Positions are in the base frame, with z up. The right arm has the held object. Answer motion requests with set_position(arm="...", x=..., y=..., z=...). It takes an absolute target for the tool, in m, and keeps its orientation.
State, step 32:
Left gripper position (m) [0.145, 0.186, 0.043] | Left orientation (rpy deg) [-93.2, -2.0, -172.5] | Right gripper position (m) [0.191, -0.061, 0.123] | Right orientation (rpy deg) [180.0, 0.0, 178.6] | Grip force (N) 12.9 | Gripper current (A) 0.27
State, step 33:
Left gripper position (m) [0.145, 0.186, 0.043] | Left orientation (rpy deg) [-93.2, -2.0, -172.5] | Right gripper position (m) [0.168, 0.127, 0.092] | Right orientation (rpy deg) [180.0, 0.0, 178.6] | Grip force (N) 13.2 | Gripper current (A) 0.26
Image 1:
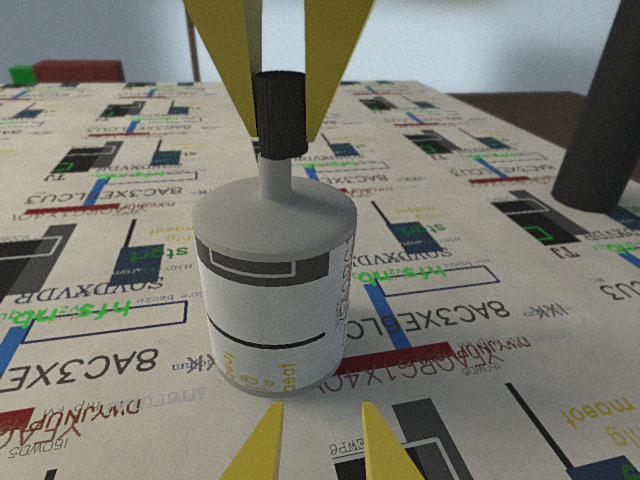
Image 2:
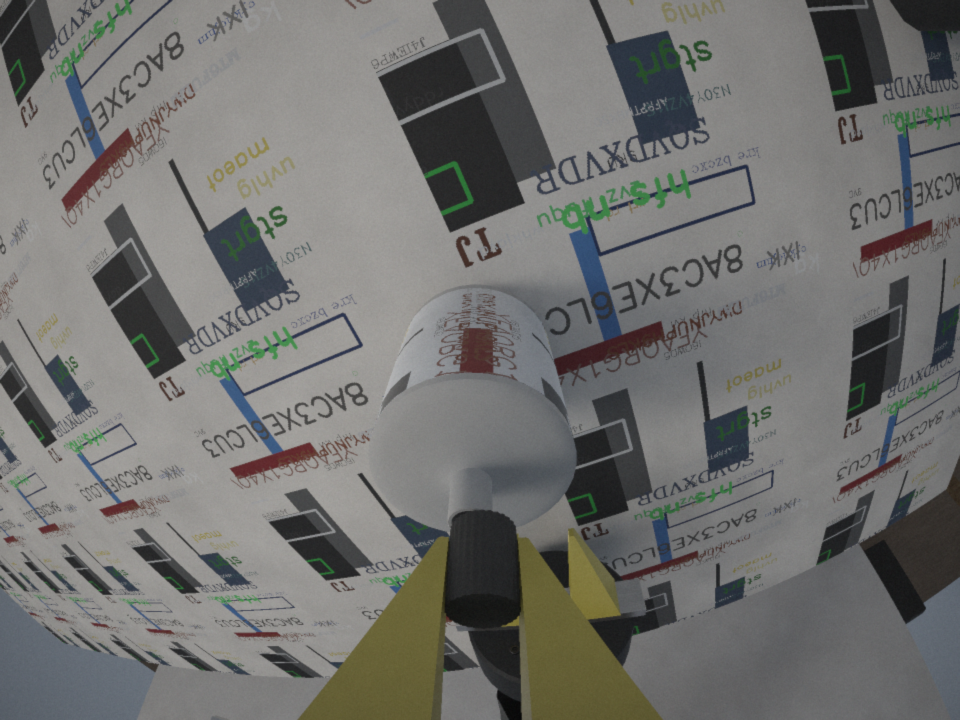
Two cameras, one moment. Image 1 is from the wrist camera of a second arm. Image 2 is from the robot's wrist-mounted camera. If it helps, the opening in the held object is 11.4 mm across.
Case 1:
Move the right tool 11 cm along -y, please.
set_position(arm="right", x=0.168, y=0.017, z=0.092)
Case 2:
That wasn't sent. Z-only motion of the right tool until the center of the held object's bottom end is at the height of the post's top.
set_position(arm="right", x=0.168, y=0.127, z=0.090)
